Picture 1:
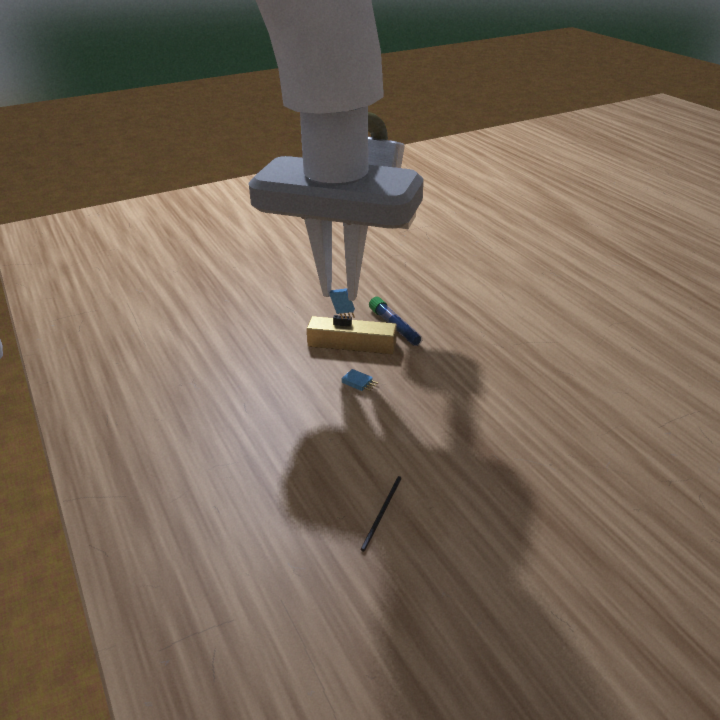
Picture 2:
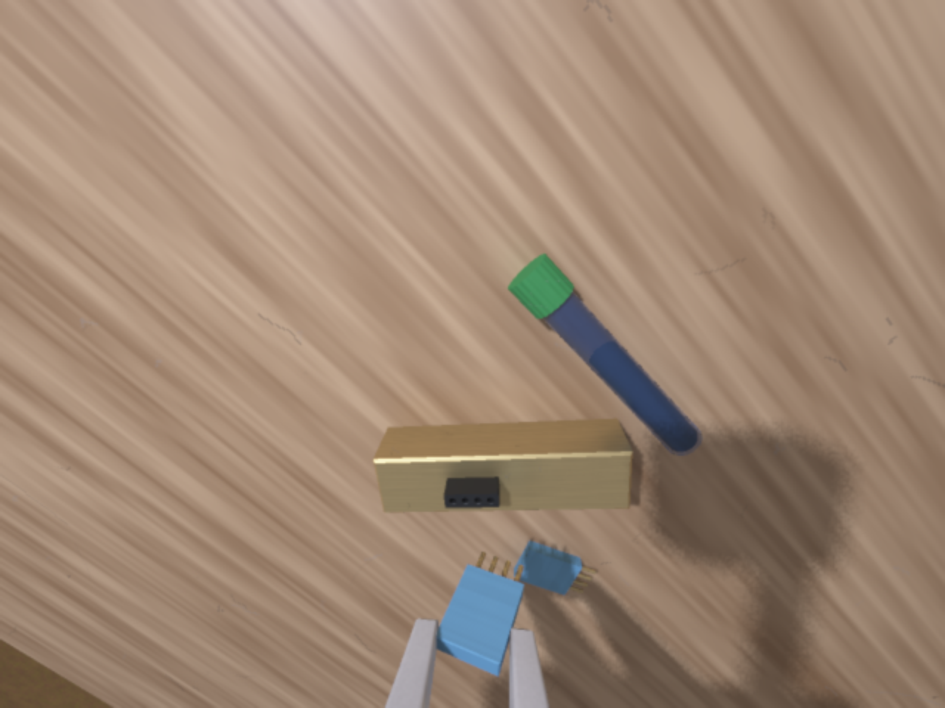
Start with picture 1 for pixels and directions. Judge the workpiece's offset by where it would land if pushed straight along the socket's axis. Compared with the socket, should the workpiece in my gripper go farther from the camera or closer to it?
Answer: It should go farther from the camera.

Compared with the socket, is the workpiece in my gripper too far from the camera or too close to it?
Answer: It's too close to the camera.

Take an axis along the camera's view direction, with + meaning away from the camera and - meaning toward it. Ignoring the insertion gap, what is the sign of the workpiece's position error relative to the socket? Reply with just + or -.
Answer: -

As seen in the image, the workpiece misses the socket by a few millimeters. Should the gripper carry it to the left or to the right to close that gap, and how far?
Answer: To the left, 5 mm

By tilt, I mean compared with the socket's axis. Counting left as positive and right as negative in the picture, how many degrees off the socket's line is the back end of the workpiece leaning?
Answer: 17°

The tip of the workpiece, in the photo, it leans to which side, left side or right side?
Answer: right

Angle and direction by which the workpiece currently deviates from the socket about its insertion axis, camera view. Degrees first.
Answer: 8° clockwise

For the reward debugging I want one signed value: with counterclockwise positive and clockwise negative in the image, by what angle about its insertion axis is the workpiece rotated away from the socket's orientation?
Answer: -8°

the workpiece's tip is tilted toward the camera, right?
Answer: yes

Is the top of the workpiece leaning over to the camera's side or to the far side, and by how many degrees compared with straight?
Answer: To the far side, 3 degrees.
